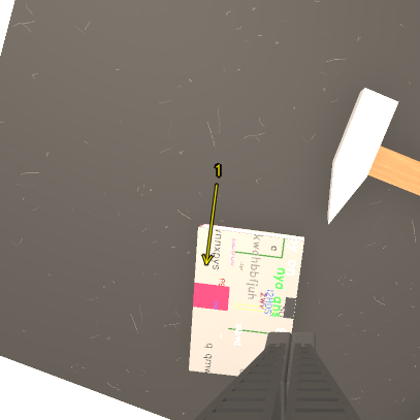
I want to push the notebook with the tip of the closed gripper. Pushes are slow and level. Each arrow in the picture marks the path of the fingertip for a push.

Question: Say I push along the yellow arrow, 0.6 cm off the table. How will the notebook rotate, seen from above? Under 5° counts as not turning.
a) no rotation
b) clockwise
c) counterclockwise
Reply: c
